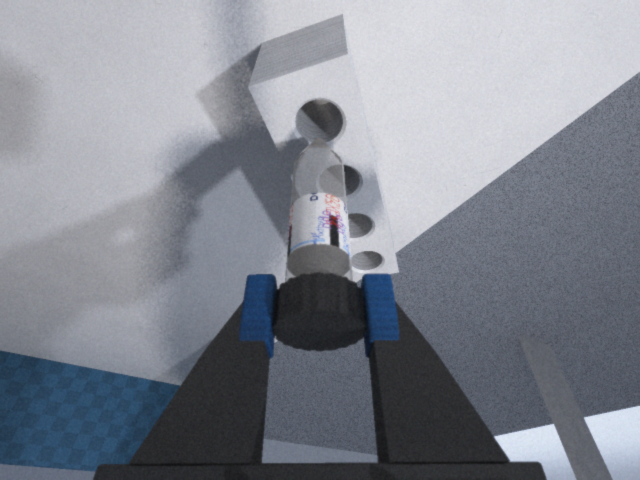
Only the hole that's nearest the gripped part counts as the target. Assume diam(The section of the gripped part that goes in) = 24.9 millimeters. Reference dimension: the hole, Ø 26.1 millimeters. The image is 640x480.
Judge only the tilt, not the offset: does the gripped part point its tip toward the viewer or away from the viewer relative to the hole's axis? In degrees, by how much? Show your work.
Tip at (318, 142)
50 mm back along its center line: (318, 208)
If it were straight, that would be at (317, 206)
The difference has a component of 1.9 px away from the viewer
At about 1.67 px/mm, that's 1.9 / 1.67 = 1.1 mm
Its back end leans asin(1.1 / 50) = 1° that way, so its tip points toward the viewer
=> toward, 1°
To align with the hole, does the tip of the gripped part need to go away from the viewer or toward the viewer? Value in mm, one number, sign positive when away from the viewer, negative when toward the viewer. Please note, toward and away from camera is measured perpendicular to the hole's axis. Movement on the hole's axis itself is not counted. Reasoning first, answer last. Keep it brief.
Tip at (318, 142), hole at (319, 124)
Gap along the axis ≈ 10.1 mm
Pushed straight in, it lands at (318, 132)
Its miss has a component of 8.3 px away from the viewer
Scale that way ≈ 1.66 px/mm
Offset = 8.3 / 1.66 = 5.0 mm
=> -5.0
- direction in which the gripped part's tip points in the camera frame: [-0.01, -0.76, 0.65]
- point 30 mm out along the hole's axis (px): (318, 156)
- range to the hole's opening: 19.4 cm
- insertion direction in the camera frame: [0.00, -0.75, 0.66]
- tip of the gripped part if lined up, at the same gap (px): (319, 134)
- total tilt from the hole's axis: 1°
